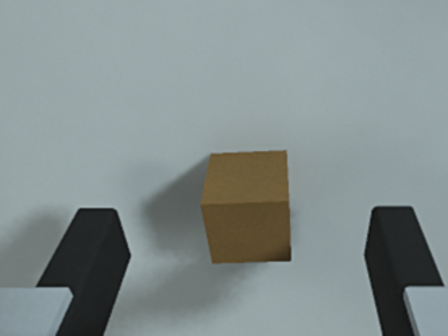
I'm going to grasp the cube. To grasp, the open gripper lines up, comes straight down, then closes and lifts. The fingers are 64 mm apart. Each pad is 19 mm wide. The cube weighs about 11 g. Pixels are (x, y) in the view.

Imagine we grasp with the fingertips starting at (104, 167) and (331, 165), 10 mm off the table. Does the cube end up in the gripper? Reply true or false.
true
